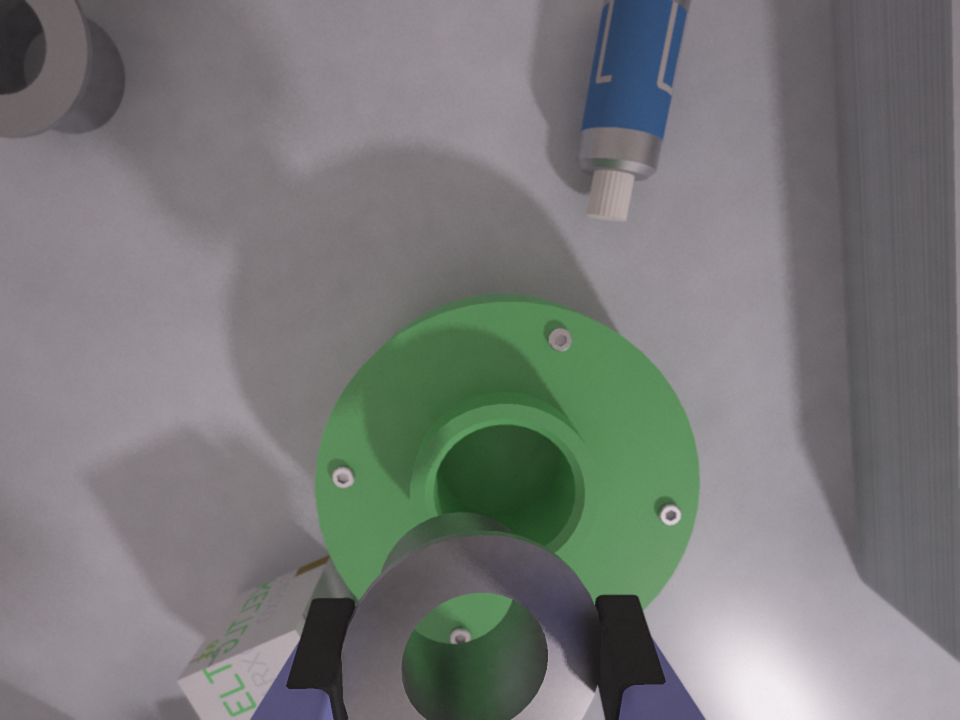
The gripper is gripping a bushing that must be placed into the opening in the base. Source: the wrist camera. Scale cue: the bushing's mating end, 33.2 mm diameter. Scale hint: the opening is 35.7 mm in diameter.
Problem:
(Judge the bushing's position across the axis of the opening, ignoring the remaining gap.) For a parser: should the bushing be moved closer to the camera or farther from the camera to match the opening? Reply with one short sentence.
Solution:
It should be moved closer to the camera.
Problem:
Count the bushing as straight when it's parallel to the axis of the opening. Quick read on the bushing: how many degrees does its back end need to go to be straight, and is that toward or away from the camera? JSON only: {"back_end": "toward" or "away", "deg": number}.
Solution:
{"back_end": "away", "deg": 4}
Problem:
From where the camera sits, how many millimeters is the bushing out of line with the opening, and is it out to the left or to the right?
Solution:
11.7 mm, to the left
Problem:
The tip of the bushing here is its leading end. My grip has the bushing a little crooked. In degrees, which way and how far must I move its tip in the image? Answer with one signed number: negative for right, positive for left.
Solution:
-8°
